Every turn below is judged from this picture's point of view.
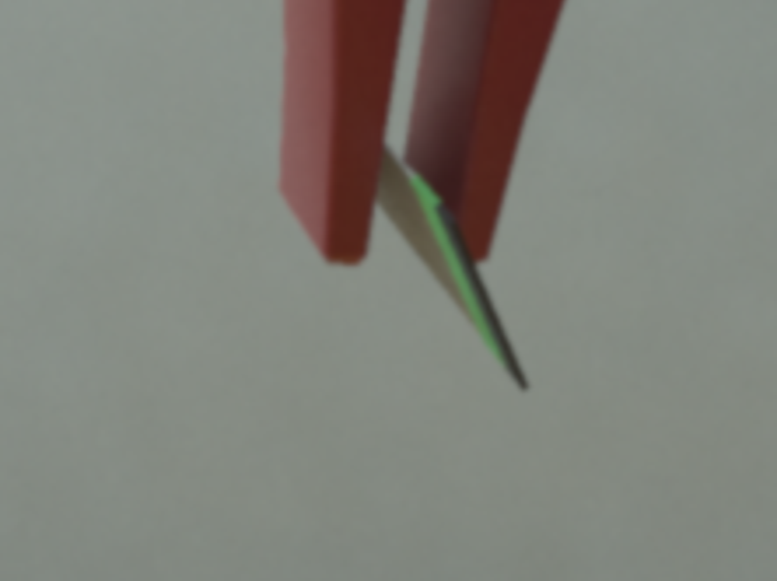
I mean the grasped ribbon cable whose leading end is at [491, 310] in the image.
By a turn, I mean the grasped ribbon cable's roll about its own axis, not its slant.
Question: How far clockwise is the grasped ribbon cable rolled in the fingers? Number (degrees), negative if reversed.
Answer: -31.0
